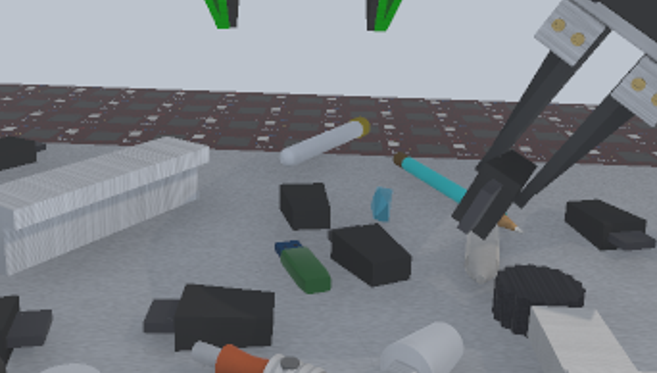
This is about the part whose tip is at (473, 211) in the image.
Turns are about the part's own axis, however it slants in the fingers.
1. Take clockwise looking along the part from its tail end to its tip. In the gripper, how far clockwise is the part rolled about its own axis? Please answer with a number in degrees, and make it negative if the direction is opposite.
7
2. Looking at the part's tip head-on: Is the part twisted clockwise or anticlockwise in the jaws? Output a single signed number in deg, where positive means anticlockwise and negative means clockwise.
7
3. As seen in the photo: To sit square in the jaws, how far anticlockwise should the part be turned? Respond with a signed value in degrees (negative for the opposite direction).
-7
